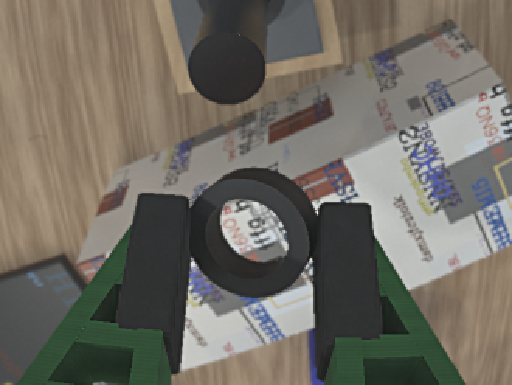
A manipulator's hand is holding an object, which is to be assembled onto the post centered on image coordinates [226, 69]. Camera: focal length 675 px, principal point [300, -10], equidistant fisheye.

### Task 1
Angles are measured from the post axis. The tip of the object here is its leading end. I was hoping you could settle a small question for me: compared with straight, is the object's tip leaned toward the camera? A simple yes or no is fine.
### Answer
No
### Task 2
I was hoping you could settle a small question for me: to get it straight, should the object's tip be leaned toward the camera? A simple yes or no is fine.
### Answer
Yes
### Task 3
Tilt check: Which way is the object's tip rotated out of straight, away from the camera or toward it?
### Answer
The tip is rotated 13.0° away from the camera.
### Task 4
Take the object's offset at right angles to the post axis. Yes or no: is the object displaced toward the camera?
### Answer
No
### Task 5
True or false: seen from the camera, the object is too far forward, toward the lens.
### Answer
False
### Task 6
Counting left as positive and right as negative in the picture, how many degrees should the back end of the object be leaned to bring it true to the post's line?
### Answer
-17.2°
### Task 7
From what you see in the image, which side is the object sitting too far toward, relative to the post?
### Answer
The right
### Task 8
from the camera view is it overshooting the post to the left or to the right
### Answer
to the right
